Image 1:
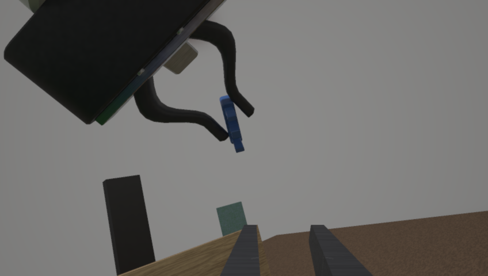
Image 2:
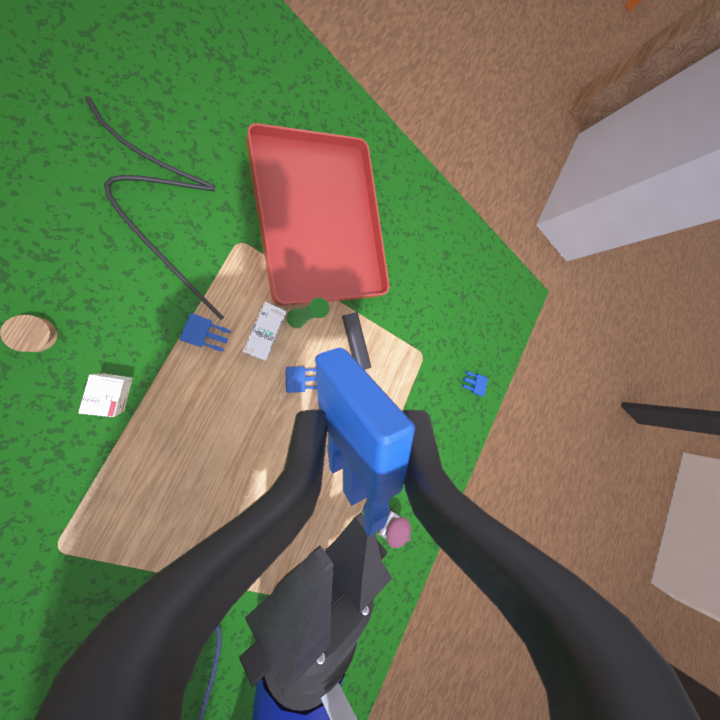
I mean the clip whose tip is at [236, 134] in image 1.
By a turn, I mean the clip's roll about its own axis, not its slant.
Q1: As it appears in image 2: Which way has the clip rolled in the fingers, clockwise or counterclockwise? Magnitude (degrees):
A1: counterclockwise, 30°
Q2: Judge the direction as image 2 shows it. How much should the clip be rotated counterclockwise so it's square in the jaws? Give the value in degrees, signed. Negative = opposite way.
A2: -30
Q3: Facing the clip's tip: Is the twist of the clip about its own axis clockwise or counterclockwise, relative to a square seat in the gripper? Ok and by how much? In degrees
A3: clockwise, 30°
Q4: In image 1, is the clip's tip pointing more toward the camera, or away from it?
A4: toward
